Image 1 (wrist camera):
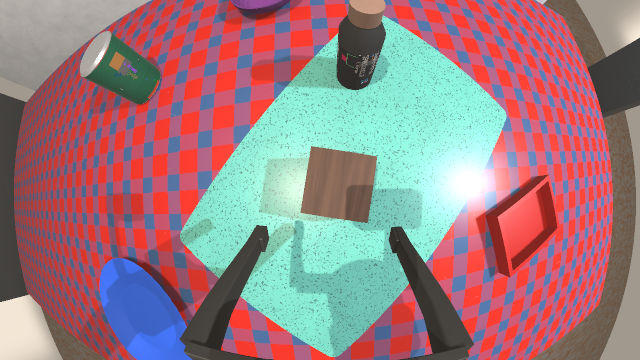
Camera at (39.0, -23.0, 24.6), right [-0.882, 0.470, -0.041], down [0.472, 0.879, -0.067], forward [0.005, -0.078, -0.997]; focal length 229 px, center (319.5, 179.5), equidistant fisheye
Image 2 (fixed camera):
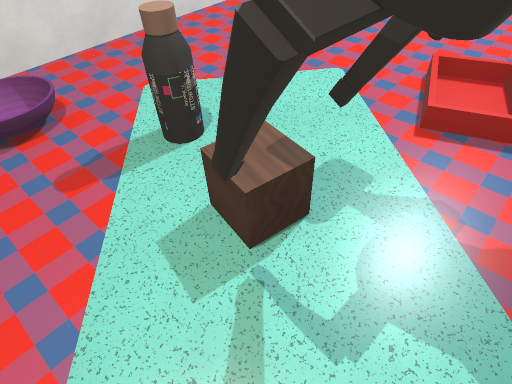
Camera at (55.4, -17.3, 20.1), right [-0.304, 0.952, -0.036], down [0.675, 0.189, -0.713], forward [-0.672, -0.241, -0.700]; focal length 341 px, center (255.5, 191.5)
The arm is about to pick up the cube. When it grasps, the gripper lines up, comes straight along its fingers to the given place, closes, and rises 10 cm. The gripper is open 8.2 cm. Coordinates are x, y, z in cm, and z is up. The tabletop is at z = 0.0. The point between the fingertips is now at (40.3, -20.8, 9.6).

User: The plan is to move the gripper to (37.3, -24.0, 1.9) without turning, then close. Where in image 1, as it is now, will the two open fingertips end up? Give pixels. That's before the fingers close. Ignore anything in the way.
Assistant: (299, 177) and (380, 178)

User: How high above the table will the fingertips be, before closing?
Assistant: 1.9 cm

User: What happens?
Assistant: It's held firmly, and lifts cleanly.

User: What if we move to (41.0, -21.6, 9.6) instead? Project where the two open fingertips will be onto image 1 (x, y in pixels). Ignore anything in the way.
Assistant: (254, 226) and (375, 228)

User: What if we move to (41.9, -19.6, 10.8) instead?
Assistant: (251, 261) and (379, 264)

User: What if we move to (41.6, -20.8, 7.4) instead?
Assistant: (261, 235) and (367, 237)

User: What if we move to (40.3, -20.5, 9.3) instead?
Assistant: (271, 235) and (390, 236)
